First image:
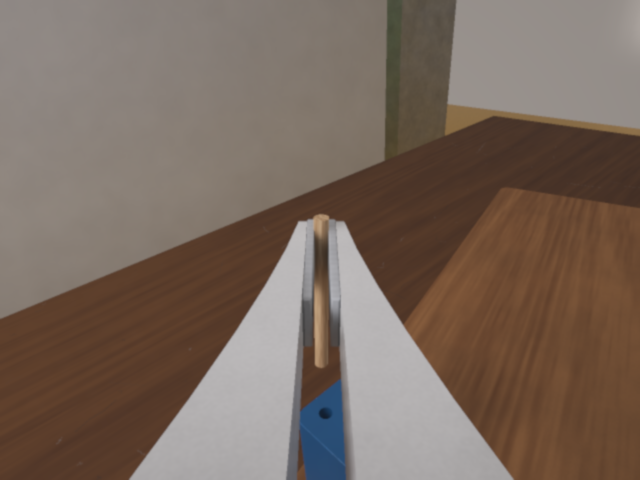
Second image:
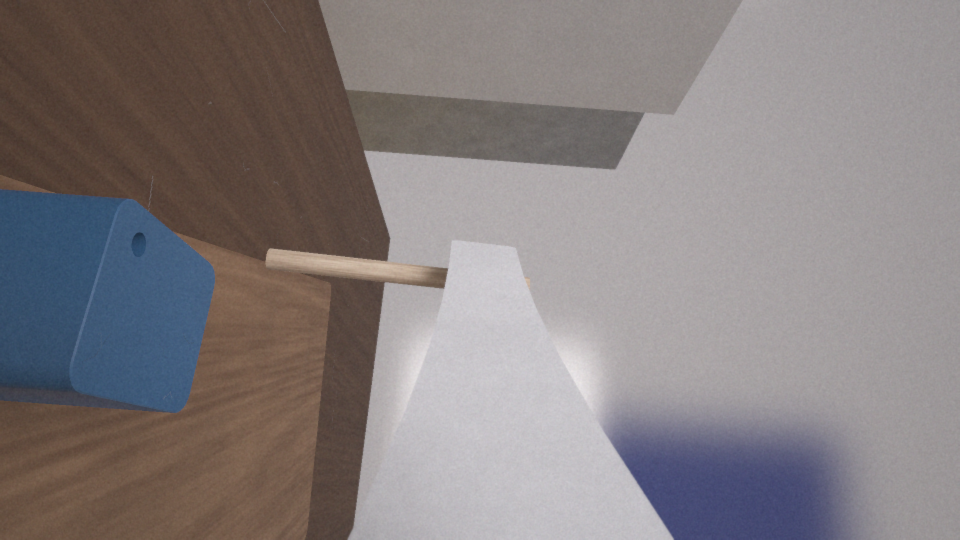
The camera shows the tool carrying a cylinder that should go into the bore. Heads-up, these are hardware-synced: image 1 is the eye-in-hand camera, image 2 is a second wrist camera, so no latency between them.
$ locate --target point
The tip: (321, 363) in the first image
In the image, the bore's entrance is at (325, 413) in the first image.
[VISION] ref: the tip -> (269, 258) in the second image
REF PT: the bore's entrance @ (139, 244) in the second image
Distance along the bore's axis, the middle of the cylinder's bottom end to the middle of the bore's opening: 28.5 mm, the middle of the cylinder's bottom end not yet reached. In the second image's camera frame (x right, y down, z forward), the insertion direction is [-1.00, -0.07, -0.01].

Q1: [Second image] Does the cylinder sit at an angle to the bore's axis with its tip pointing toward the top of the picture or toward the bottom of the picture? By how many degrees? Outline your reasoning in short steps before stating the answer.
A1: Tip at (269, 258)
30 mm back along its center line: (411, 274)
If it were straight, that would be at (411, 269)
The difference has a component of 5.2 px toward the bottom of the picture
At about 4.71 px/mm, that's 5.2 / 4.71 = 1.1 mm
Its back end leans asin(1.1 / 30) = 2° that way, so its tip points toward the top of the picture
=> Up, 2°
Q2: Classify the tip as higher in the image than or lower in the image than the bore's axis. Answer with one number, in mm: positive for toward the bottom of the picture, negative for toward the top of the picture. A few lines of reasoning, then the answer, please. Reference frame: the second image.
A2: Tip at (269, 258), bore at (139, 244)
Gap along the axis ≈ 28.5 mm
Pushed straight in, it lands at (133, 248)
Its miss has a component of 4.5 px toward the bottom of the picture
Scale that way ≈ 4.72 px/mm
Offset = 4.5 / 4.72 = 1.0 mm
=> 1.0
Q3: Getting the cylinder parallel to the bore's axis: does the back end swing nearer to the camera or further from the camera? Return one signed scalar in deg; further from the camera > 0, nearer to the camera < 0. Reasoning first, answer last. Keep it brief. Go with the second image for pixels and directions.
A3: If it were straight, the cylinder would be seen about 71° from end-on
It's seen about 74° from end-on
Its back end leans 74 - 71 = 3° further from the camera, so its tip points nearer to the camera
=> -3
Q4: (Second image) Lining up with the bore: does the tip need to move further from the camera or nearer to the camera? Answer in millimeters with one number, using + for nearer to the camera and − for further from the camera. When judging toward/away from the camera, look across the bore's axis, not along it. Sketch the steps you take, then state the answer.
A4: The second image: tip at (269, 258), bore at (139, 244)
The first image: tip at (321, 363), bore at (325, 413)
Let g be the gap along the axis, d the offset away from the second image's camera, and s the offset downward in the second image
s ≈ 0.9 mm
In the second image it looks 23.8 mm out along the axis: 0.87 g + 0.5 d = 23.8
In the first image it looks -0.1 mm across the axis (right is positive): 0.52 d + 0.86 s = -0.1
Solving: g = 28.3 mm, d = -1.7 mm
=> -1.7
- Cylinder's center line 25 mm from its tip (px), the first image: (321, 304)
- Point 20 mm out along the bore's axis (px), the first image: (322, 376)
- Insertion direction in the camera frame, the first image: [0.06, 0.87, 0.49]
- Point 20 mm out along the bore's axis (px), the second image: (232, 251)
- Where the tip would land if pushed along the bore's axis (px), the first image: (325, 417)
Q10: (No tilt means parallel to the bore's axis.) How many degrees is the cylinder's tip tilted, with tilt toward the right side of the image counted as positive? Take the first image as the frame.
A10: -3°
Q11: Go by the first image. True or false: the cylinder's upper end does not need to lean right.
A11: true
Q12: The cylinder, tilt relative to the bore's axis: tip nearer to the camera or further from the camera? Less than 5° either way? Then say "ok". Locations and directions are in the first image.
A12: ok
